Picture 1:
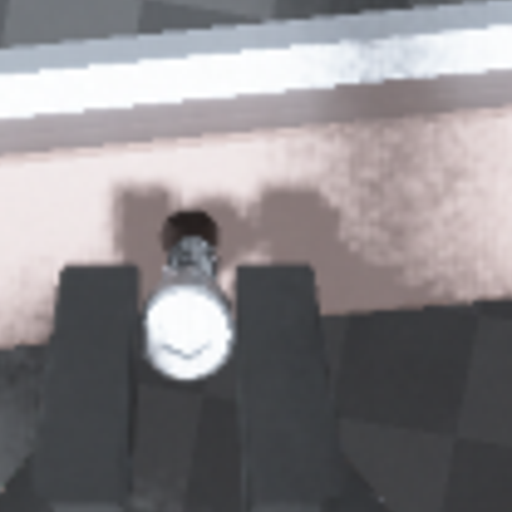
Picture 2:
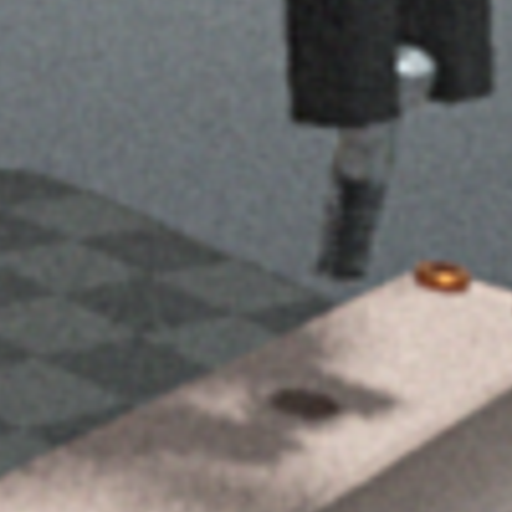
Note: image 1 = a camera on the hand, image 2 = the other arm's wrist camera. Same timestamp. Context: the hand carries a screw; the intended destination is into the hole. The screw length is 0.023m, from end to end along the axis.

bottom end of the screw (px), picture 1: (192, 263)
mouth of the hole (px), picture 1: (190, 237)
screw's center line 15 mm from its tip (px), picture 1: (188, 307)
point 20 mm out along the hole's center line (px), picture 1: (190, 300)
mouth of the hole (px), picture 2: (304, 403)
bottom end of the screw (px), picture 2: (339, 275)
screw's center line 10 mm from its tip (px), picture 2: (359, 178)
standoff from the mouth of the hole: 14 mm
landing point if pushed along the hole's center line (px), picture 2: (319, 411)
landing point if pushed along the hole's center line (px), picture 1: (192, 220)
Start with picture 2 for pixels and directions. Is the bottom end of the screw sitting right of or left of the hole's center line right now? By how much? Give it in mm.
2 mm right
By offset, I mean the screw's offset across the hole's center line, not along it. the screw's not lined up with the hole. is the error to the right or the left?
to the right
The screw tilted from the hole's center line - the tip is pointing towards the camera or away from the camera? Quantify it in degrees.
0.2° away
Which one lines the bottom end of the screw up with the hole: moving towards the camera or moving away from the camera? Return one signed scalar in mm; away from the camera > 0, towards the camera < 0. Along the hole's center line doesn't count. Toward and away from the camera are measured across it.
1
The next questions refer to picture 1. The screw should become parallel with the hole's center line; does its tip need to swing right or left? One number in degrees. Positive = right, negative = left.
-1.8
